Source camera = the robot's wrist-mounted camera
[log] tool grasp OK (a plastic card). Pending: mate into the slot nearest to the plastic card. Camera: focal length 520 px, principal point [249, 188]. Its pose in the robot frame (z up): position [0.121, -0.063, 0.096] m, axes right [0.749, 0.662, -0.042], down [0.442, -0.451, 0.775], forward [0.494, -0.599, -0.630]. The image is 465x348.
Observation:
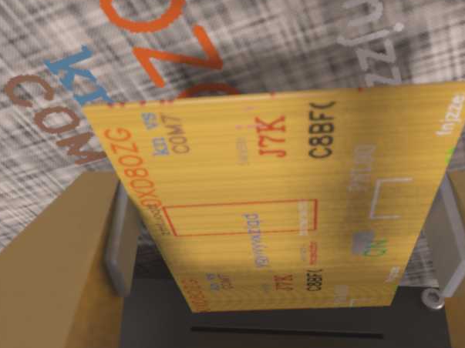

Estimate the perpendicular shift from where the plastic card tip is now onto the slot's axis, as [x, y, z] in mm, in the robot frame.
[-0.4, -0.4, 3.3]
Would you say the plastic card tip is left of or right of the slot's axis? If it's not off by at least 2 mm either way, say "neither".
neither
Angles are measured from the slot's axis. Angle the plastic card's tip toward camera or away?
toward
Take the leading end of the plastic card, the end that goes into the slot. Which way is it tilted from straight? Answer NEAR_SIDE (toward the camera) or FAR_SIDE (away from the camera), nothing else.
FAR_SIDE
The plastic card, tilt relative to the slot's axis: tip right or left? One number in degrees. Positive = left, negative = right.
-4
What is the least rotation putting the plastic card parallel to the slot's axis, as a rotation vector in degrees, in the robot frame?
[-5, -5, -5]
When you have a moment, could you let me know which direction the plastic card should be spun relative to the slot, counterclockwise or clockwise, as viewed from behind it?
Clockwise
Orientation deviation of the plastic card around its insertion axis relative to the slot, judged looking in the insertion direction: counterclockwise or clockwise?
counterclockwise
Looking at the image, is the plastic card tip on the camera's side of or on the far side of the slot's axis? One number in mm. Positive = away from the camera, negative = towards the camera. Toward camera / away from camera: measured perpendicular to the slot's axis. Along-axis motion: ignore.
3.3
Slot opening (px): [286, 331]
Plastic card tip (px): [290, 307]
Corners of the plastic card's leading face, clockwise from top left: [198, 309], [384, 302], [384, 306], [197, 312]
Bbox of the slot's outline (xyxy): [194, 325, 379, 337]
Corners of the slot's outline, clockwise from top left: [194, 325], [379, 333], [379, 337], [194, 330]
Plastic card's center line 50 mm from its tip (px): [284, 220]
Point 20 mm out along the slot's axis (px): [290, 299]
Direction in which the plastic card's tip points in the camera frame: [0.09, 0.53, 0.84]
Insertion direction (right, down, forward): [0.00, 0.63, 0.78]
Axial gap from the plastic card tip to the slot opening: 8.5 mm
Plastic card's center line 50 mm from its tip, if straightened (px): [304, 195]
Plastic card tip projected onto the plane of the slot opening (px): [288, 321]
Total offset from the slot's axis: 3.3 mm
